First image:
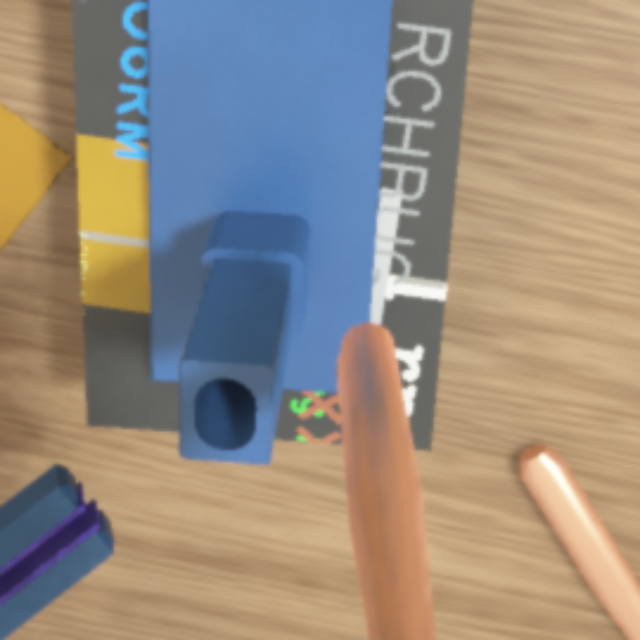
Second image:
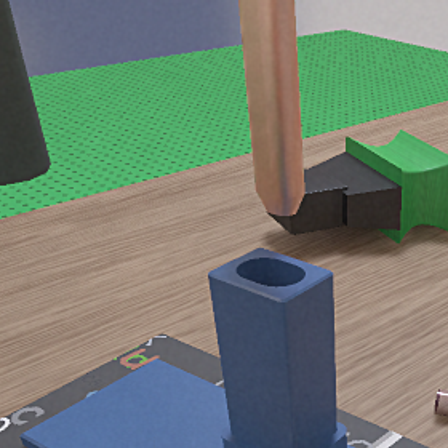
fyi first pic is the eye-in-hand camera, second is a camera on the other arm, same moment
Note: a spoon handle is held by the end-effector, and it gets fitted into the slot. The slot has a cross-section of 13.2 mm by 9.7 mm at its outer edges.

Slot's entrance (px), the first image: (225, 414)
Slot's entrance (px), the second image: (270, 271)
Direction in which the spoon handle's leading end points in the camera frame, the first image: [-0.02, -0.31, 0.95]
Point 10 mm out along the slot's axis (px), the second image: (266, 216)
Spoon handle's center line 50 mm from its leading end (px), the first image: (390, 549)
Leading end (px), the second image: (281, 211)

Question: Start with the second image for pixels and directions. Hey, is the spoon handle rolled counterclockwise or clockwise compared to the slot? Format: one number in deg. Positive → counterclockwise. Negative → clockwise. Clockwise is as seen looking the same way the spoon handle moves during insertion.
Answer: -9
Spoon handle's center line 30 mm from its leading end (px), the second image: (269, 40)

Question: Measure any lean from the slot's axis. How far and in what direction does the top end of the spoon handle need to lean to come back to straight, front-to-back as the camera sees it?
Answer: 6° toward the camera
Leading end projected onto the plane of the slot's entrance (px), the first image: (363, 340)
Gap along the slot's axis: 1.2 mm
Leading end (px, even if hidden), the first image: (363, 345)
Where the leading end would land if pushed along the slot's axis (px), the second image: (282, 217)

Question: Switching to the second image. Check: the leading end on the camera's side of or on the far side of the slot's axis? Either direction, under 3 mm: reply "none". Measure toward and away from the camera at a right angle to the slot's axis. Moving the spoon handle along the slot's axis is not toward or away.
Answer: Far side

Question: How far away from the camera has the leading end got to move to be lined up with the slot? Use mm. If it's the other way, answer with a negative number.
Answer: -25.2

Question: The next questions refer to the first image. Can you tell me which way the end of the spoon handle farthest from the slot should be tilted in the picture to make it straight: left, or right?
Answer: Left

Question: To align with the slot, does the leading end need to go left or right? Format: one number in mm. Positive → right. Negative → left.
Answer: -19.1

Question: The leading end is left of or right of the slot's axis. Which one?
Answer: Right
